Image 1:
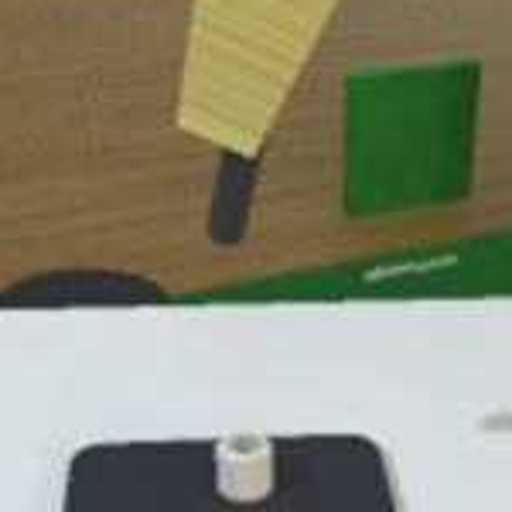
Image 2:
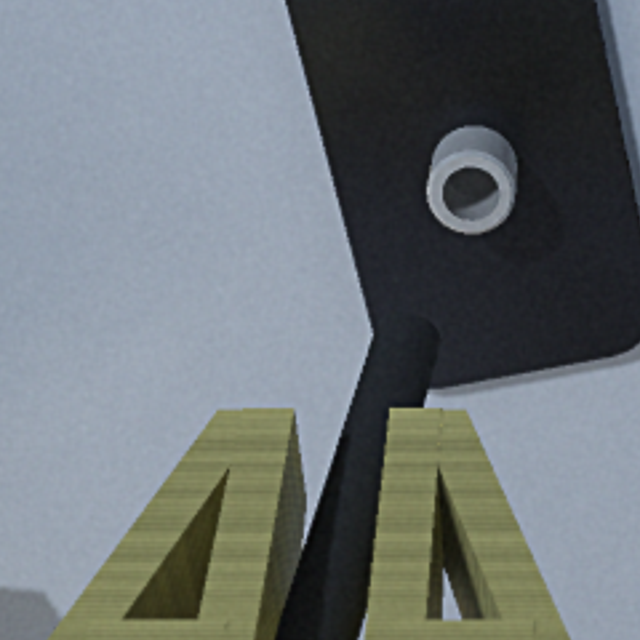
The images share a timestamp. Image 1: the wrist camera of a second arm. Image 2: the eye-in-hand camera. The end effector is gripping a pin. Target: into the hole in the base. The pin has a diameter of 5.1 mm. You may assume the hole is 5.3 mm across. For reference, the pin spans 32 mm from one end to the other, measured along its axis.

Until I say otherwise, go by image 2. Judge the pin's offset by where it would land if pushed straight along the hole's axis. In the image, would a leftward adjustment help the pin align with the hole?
No
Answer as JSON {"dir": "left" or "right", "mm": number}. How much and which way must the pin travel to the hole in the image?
{"dir": "right", "mm": 3.3}
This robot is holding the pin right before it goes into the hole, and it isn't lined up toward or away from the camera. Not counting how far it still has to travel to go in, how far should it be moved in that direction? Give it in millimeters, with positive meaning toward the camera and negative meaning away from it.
-0.6 mm
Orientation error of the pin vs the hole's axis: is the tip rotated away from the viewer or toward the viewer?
Toward
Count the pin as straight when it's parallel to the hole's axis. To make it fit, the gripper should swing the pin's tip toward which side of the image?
Left
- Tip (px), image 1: (224, 234)
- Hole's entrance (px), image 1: (244, 444)
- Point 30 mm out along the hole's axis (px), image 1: (238, 257)
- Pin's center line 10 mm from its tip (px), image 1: (239, 167)
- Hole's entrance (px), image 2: (471, 193)
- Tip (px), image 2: (407, 338)
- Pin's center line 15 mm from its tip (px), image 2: (366, 474)
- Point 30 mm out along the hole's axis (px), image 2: (453, 328)
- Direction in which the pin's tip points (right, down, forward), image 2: [0.12, -0.57, 0.82]
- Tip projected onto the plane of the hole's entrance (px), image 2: (435, 182)
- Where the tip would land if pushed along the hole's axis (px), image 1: (232, 454)
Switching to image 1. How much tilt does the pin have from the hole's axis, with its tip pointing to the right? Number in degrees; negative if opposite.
-12
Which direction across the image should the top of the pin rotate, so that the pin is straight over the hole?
Left
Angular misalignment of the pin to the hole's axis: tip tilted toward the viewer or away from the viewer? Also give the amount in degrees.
Away, 10 deg
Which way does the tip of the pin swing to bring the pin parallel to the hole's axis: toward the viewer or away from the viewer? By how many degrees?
Toward, 10 deg
